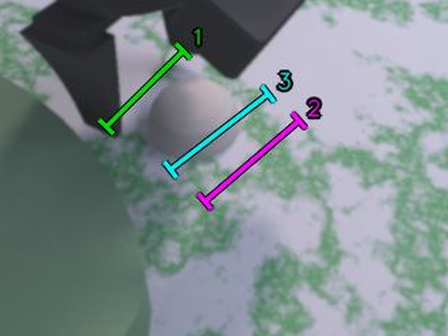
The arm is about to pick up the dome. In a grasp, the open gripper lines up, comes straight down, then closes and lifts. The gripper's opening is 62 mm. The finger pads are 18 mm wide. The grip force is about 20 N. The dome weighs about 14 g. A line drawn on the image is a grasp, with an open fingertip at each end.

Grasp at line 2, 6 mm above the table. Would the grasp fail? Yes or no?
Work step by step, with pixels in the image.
Open fingertips: (204, 201) and (299, 120)
Way in: clear.
Between the pads: nothing. They close 9 mm to the side of it.
Answer: Yes
